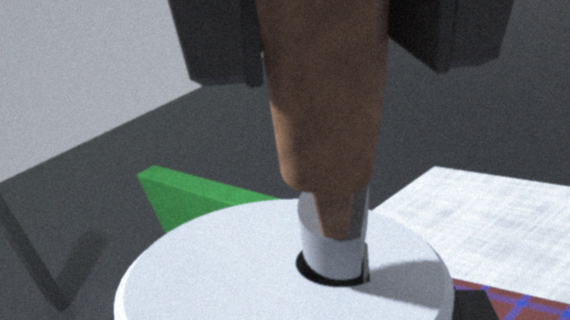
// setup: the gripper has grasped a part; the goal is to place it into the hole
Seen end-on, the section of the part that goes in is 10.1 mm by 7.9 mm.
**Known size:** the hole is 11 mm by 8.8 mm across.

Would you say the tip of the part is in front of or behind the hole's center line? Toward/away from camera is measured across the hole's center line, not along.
in front
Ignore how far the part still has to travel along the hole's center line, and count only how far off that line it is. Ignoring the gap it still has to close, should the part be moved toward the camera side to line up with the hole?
No
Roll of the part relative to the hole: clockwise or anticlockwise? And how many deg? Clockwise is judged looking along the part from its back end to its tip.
8° clockwise
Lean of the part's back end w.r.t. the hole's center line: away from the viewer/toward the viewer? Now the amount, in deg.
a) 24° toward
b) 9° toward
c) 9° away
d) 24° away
a
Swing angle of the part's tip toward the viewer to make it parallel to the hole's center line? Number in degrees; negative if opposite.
24
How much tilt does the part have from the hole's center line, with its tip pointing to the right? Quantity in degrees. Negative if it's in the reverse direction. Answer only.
1
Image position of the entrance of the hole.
(340, 261)
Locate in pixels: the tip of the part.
(342, 247)
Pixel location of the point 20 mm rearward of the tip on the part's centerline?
(337, 137)
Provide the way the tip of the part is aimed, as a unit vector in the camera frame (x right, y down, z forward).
[0.03, 0.57, 0.82]
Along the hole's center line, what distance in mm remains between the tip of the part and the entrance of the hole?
3 mm
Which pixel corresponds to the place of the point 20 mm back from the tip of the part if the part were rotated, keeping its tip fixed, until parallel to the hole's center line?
(342, 95)
